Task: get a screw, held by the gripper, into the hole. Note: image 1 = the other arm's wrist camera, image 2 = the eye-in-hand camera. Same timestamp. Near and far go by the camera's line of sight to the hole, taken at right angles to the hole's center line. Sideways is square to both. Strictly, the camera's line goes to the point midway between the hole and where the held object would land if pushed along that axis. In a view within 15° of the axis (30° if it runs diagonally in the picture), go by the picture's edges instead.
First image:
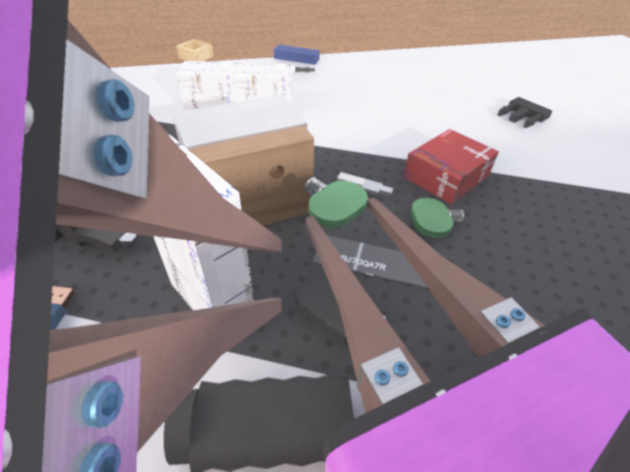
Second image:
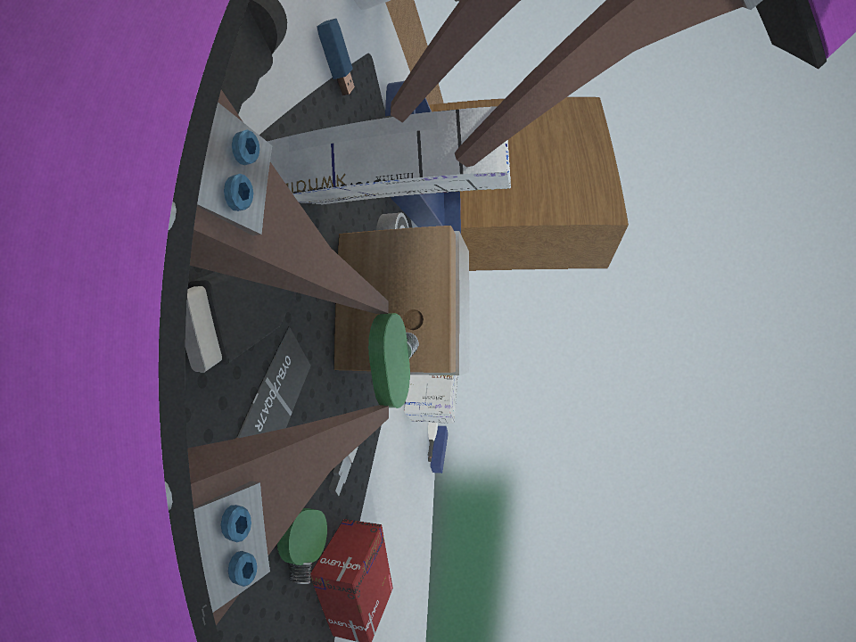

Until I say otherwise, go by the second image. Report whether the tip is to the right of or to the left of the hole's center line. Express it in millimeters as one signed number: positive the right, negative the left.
+4.3
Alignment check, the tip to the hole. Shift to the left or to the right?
Left
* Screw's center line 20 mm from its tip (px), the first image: (335, 201)
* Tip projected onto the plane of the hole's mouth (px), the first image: (294, 162)
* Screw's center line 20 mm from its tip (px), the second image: (393, 359)
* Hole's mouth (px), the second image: (413, 319)
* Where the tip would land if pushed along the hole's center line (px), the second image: (421, 344)
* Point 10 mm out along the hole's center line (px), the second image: (407, 317)
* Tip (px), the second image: (408, 342)
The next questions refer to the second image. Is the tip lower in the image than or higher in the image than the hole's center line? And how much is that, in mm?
12.3 mm lower
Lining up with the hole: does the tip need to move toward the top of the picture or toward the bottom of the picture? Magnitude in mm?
12.3 mm up
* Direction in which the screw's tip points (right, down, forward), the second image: [0.24, -0.27, 0.93]
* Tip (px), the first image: (310, 184)
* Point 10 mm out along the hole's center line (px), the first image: (282, 181)
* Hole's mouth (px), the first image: (276, 172)
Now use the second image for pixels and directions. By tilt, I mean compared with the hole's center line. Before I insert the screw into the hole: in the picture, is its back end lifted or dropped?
Dropped
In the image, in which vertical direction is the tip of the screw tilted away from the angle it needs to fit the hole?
Up
